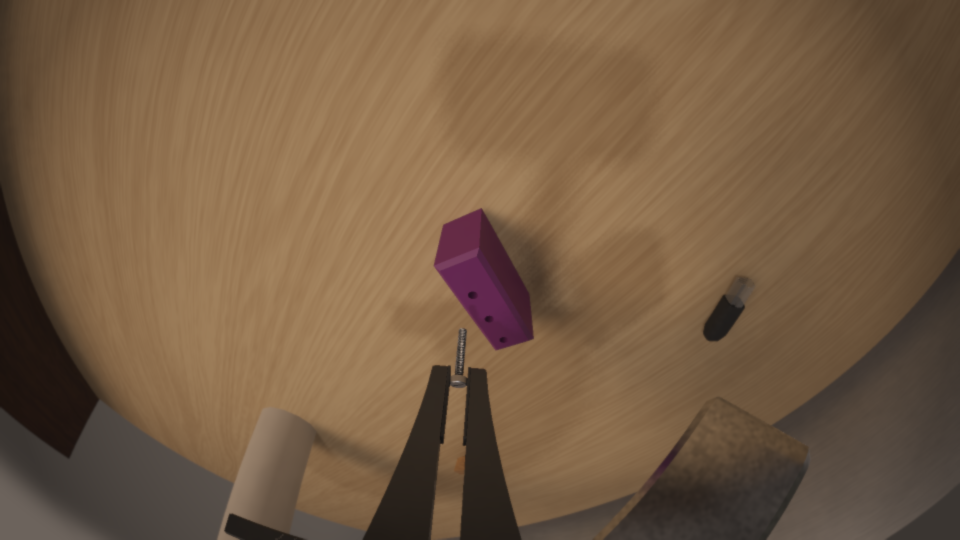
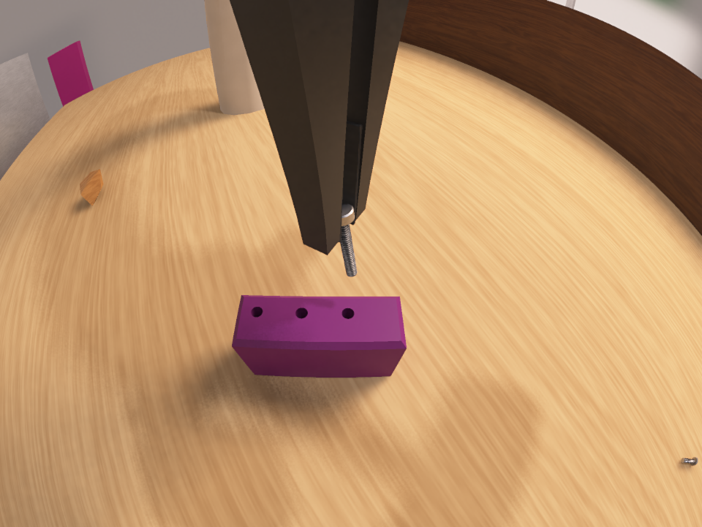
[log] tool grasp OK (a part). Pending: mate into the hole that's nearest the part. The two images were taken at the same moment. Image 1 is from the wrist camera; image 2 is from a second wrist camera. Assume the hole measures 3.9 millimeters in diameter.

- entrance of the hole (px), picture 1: [472, 295]
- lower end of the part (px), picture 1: [462, 329]
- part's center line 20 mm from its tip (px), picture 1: [458, 383]
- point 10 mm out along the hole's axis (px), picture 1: [471, 314]
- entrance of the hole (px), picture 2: [348, 313]
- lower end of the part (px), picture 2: [351, 273]
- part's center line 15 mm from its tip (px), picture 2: [343, 229]
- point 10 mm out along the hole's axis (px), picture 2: [349, 296]
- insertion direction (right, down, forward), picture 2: [-0.04, 0.62, 0.78]
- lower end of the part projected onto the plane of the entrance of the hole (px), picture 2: [349, 305]
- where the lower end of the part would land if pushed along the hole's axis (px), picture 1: [466, 296]

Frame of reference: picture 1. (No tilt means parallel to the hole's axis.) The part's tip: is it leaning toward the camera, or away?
toward

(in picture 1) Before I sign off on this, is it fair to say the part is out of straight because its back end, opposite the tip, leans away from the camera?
Yes

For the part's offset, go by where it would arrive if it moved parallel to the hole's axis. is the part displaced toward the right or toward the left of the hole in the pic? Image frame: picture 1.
toward the left

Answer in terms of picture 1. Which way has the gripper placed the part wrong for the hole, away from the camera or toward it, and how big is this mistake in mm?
Away from the camera, 1 mm.

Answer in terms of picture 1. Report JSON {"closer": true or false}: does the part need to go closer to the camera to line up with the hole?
{"closer": true}
